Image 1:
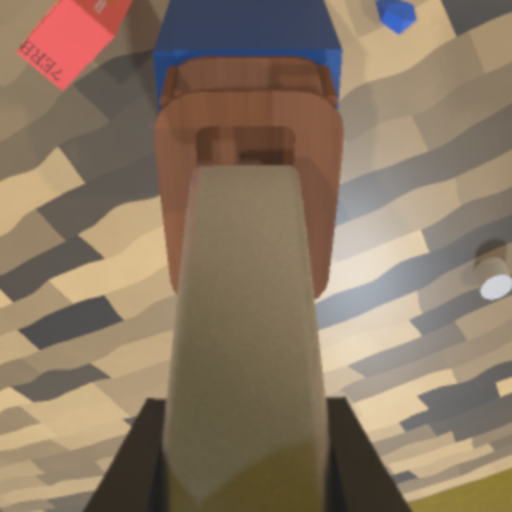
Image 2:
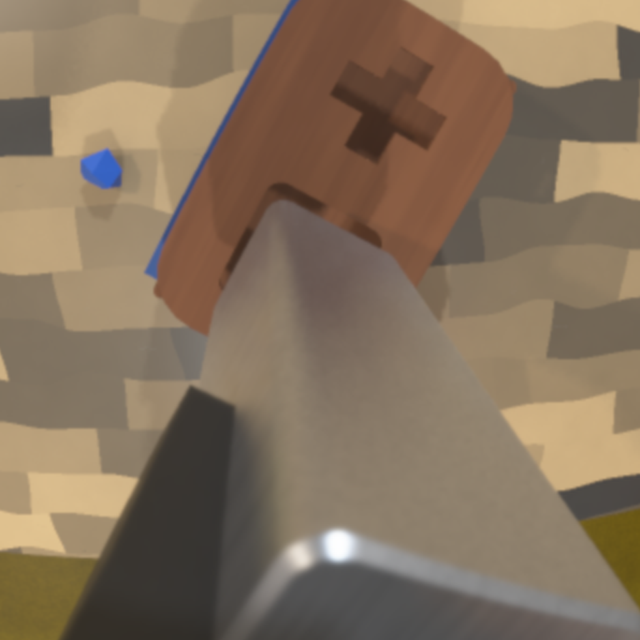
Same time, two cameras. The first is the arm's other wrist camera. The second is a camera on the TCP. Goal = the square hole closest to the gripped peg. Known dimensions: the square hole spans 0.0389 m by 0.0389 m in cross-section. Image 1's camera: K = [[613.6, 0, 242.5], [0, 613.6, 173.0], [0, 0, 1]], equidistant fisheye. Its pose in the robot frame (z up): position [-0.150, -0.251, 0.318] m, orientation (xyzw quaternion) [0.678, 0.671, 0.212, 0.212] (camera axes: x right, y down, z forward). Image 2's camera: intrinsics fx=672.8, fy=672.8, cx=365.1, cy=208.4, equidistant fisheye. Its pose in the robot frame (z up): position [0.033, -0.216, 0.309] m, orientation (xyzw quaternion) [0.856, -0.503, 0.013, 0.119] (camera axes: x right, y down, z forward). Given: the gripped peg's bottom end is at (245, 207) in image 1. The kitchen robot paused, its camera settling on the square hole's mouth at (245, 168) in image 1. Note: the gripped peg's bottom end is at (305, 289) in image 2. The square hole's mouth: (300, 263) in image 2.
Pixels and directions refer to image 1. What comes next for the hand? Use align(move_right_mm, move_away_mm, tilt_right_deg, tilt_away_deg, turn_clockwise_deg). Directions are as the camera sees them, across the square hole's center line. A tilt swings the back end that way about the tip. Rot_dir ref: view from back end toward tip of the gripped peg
align(0.1, 0.1, 0, 0, 0)
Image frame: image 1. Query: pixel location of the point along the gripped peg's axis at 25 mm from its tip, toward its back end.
(245, 252)
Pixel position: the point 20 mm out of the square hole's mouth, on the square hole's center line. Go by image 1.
(245, 198)
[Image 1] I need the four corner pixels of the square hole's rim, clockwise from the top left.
(194, 126), (295, 125), (291, 205), (199, 206)
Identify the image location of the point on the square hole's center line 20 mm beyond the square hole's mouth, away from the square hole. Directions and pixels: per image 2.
(303, 283)
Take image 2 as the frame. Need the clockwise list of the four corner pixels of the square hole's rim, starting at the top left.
(273, 176), (387, 237), (325, 344), (213, 288)
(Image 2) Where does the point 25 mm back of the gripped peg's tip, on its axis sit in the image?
(311, 323)
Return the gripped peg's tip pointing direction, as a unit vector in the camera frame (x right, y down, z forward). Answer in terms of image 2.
[-0.14, -0.19, 0.97]
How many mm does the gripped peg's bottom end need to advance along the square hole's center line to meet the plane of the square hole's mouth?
25.4 mm
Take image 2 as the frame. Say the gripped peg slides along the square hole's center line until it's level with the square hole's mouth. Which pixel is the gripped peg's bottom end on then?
(300, 263)
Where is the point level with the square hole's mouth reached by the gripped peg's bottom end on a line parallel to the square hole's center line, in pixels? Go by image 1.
(245, 167)
